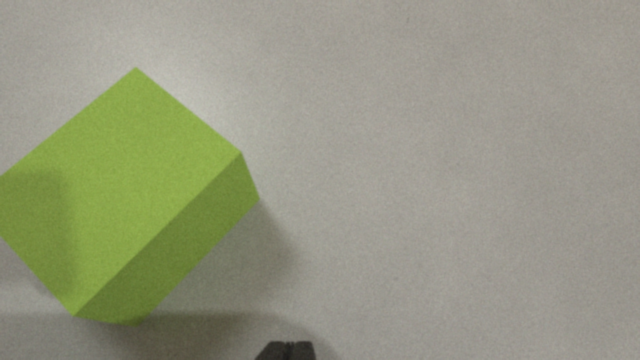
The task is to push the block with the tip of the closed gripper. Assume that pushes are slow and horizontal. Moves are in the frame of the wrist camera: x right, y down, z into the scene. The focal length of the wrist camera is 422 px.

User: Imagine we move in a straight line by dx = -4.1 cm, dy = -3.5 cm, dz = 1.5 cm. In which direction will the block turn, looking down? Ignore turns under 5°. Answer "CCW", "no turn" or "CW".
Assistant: no turn

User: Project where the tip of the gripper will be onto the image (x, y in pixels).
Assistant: (169, 229)
